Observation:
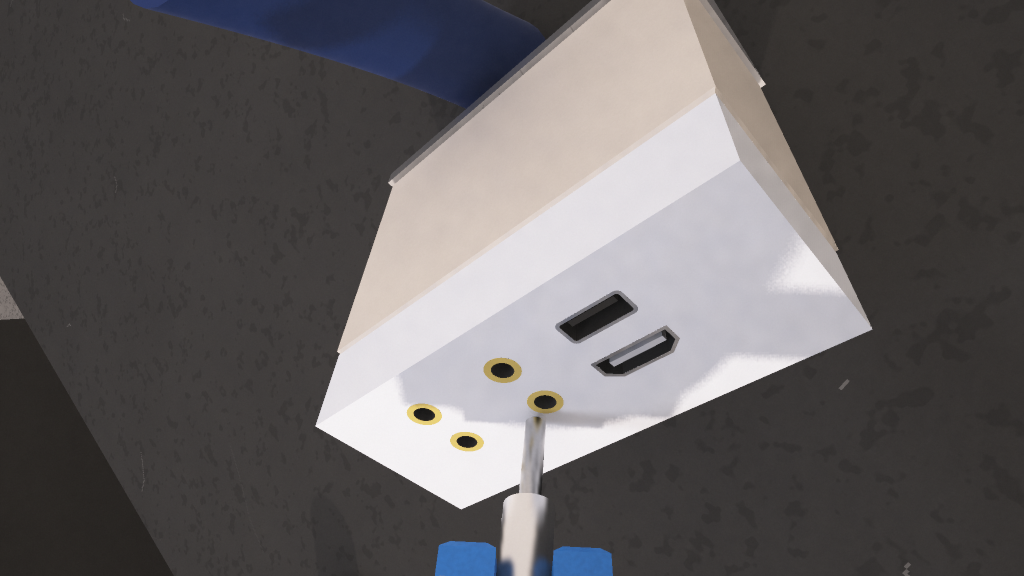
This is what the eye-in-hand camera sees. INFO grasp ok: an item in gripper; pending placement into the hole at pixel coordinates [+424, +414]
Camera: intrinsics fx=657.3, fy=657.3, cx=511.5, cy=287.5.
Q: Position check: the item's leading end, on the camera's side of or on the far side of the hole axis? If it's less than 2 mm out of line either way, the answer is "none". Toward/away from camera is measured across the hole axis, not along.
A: Camera's side
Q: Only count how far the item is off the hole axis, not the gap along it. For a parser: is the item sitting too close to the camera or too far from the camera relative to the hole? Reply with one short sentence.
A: It is too close to the camera.
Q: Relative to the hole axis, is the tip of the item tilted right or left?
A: Right
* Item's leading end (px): [536, 420]
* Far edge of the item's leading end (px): [535, 424]
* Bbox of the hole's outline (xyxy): [413, 407, 435, 420]
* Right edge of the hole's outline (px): [435, 415]
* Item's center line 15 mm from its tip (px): [530, 490]
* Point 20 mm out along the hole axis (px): [406, 507]
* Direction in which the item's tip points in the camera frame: [0.09, -0.69, 0.72]
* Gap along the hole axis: 0.1 cm
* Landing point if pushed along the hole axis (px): [536, 415]
